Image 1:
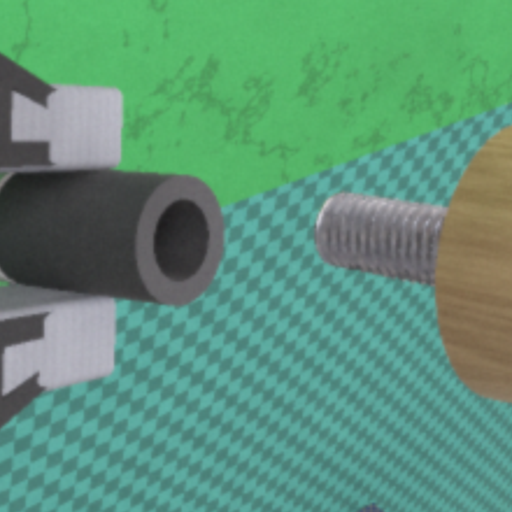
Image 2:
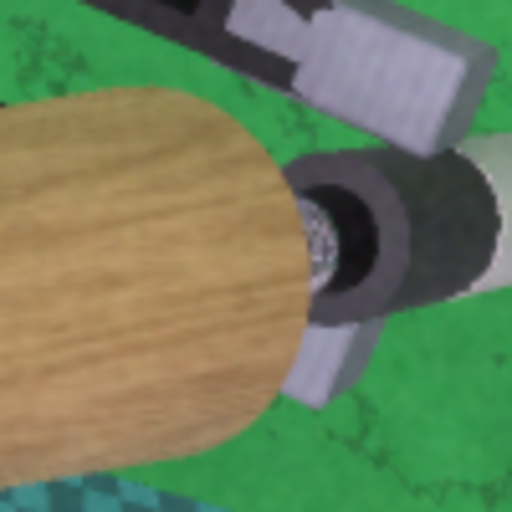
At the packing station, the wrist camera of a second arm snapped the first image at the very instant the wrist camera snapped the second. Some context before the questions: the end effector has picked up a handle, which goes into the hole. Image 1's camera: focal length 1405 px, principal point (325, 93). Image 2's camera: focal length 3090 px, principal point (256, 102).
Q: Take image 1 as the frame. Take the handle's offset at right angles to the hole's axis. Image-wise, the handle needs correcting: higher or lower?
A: Lower
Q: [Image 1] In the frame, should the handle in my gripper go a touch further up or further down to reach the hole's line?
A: down
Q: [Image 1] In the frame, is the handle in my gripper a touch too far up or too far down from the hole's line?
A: up
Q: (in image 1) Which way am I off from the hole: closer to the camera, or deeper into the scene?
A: Deeper into the scene.
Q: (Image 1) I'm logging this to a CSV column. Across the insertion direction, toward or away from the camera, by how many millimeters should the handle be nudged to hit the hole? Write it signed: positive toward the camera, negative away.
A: 3.4
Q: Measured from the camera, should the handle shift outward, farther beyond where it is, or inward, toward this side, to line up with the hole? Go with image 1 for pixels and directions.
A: Inward
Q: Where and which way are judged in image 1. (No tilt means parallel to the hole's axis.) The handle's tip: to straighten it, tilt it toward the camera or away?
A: Toward, by 4°.
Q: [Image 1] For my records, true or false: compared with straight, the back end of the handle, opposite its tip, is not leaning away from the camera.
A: True
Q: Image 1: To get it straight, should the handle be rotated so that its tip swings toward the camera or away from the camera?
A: Toward the camera
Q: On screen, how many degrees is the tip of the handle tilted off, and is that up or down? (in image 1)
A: 4°, up
